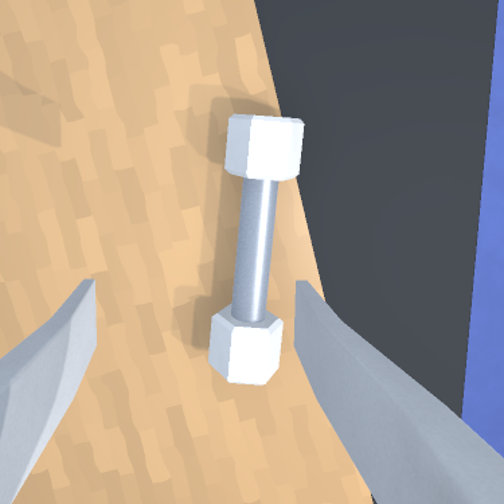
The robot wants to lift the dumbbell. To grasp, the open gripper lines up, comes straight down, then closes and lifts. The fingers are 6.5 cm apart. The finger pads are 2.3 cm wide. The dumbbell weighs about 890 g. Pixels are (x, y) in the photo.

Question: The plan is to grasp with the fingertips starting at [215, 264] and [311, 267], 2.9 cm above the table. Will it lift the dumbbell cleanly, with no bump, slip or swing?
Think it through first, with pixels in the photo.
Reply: Way in: clear.
The fingers overlap it by 0.5 cm from their tips.
They meet a corner or a slope.
That's too steep for friction to hold.
Answer: No.
